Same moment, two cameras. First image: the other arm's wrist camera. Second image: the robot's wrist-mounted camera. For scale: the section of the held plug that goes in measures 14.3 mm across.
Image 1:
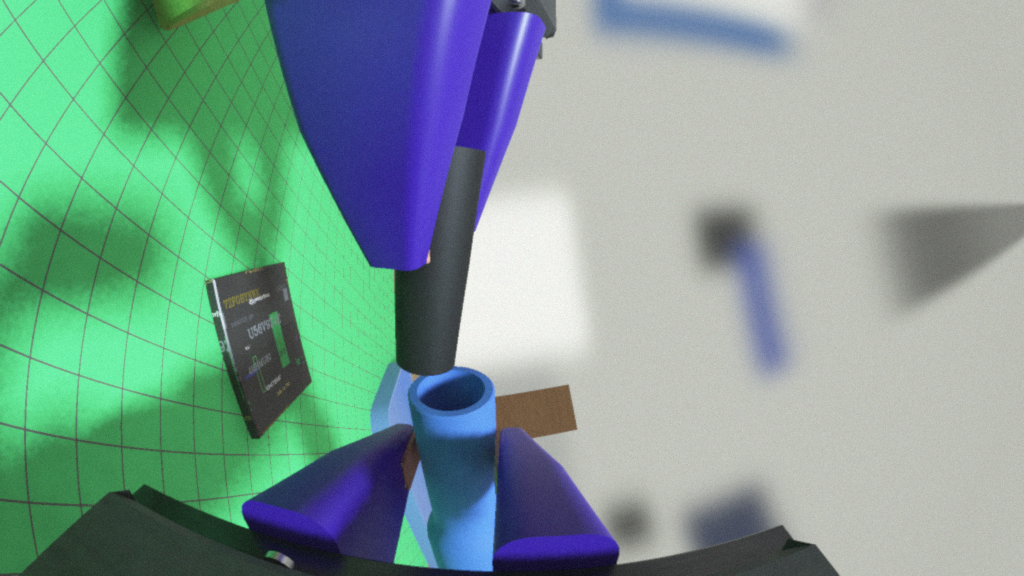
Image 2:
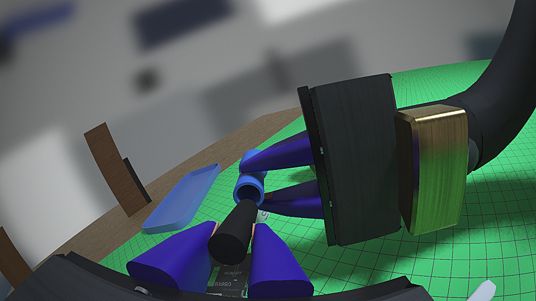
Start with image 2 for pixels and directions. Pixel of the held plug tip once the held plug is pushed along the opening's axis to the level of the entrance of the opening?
(248, 204)

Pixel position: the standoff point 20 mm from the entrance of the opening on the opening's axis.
(245, 212)

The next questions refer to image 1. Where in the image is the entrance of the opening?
(450, 389)

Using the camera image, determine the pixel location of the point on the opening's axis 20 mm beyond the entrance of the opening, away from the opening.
(443, 303)

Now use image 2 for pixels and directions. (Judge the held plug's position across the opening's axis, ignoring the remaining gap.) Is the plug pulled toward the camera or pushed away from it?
pushed

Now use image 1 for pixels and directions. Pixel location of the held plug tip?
(425, 360)

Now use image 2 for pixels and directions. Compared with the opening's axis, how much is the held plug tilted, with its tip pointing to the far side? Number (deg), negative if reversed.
5

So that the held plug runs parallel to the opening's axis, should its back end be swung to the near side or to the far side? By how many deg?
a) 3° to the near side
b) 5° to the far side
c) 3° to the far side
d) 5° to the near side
b

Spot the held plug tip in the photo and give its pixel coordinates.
(247, 209)

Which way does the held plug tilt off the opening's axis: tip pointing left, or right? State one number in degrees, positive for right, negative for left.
7

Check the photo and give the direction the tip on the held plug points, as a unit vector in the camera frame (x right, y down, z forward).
[0.10, -0.08, 0.99]

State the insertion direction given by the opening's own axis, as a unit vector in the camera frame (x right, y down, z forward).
[-0.01, -0.19, 0.98]

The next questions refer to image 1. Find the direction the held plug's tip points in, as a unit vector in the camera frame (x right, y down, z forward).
[-0.14, 0.95, 0.28]

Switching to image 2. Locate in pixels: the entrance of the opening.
(248, 196)

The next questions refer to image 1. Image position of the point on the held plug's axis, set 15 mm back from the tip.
(429, 293)

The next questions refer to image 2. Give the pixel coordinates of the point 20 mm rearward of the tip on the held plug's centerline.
(239, 224)

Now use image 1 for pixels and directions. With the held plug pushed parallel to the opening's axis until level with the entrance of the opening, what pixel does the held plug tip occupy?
(428, 383)
